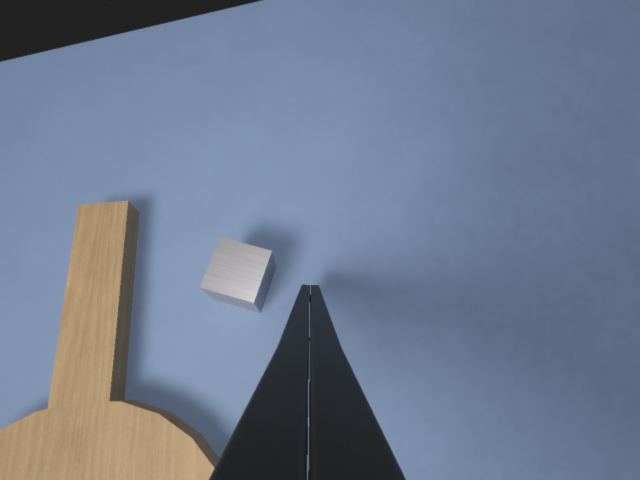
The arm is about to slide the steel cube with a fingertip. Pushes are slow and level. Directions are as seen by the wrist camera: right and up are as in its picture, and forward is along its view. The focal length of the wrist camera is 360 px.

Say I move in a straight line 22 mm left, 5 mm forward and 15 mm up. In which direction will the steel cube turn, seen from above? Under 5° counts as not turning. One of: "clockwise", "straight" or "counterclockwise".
counterclockwise
